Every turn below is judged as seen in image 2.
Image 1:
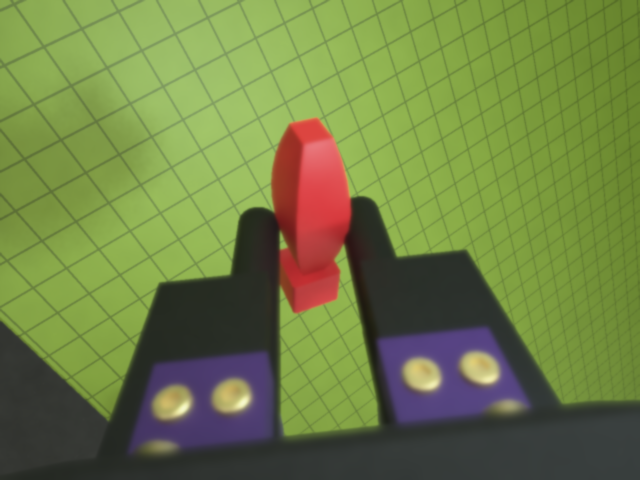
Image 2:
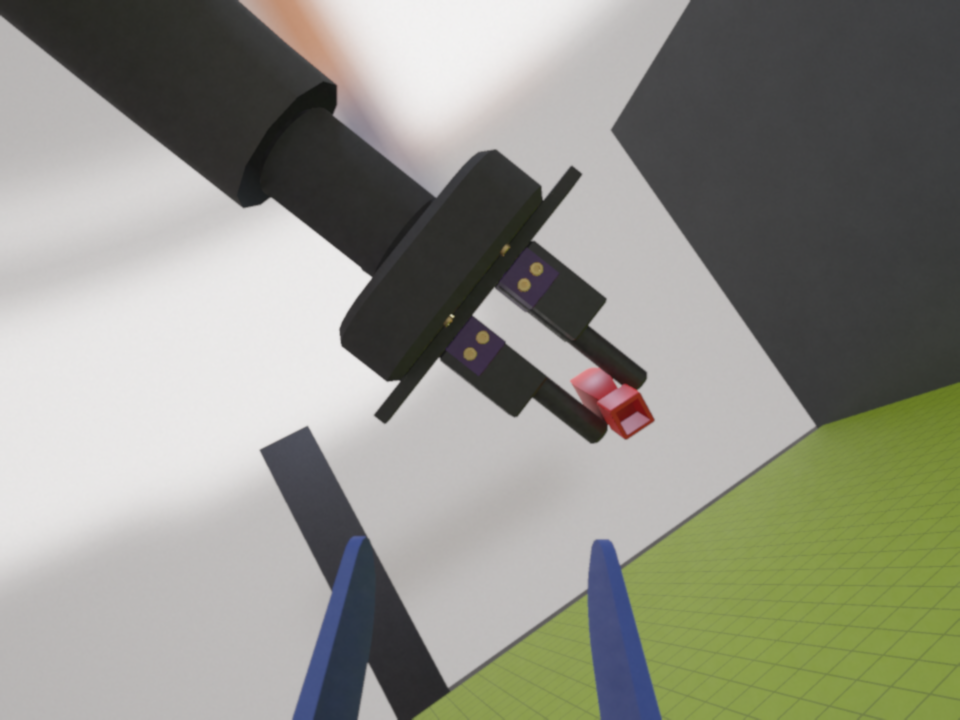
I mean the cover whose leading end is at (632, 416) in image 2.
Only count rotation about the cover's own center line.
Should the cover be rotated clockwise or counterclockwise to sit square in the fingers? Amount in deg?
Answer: 19 degrees counterclockwise
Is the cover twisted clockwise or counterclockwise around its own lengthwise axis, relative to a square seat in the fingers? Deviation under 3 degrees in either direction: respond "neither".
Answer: Clockwise
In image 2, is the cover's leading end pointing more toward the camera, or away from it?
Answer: Toward
